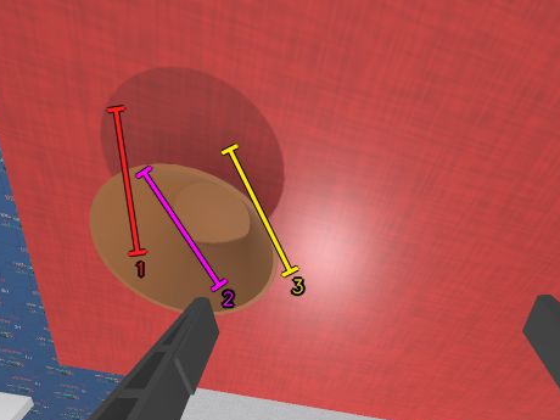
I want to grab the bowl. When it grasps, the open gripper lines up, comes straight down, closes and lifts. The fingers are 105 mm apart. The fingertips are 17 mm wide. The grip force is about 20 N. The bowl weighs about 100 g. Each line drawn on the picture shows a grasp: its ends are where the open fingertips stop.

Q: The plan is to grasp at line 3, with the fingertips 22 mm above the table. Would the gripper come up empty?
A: Yes
